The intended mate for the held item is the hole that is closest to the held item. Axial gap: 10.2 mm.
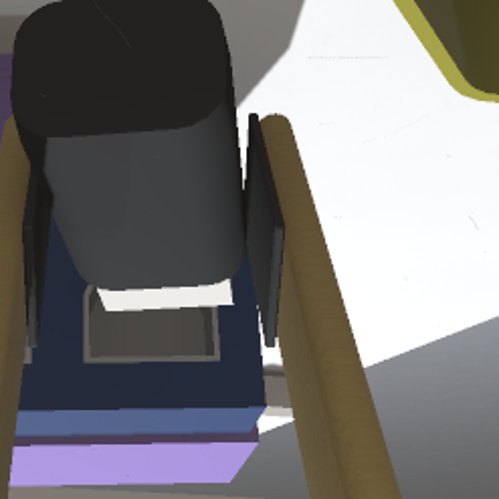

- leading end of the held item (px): [168, 260]
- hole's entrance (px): [150, 305]
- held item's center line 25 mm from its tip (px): [147, 178]
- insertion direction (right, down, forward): [-0.03, 0.48, 0.88]
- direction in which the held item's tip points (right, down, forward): [0.14, 0.54, 0.83]
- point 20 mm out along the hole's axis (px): [158, 260]
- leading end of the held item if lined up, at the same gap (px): [154, 283]
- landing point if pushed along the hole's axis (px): [163, 283]
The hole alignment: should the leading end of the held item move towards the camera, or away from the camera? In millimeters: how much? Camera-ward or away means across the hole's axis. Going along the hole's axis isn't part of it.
3.9 mm towards
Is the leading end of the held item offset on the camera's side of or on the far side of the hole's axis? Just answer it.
far side
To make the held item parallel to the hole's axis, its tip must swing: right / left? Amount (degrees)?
10° left
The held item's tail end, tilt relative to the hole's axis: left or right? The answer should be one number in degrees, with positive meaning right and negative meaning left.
-10
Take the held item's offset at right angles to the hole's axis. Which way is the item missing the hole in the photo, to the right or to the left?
It's missing it to the right.
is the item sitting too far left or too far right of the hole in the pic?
too far right
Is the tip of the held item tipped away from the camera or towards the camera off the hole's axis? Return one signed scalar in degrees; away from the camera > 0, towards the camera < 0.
-2
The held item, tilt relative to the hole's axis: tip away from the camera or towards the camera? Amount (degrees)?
2° towards
